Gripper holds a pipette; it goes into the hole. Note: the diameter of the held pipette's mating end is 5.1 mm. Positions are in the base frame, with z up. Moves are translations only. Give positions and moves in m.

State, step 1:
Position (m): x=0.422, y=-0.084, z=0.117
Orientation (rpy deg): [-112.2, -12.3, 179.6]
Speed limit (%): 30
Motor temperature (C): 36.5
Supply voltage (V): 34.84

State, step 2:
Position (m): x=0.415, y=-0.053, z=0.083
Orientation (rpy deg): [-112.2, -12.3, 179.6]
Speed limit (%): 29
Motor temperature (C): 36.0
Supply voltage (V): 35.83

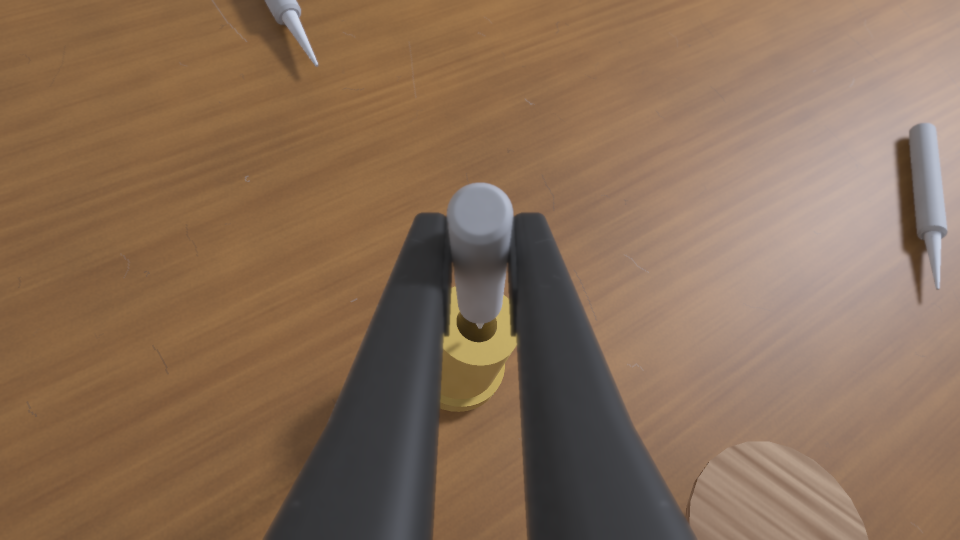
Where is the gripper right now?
x=0.415, y=-0.053, z=0.083

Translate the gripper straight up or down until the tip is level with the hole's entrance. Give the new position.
x=0.415, y=-0.053, z=0.079
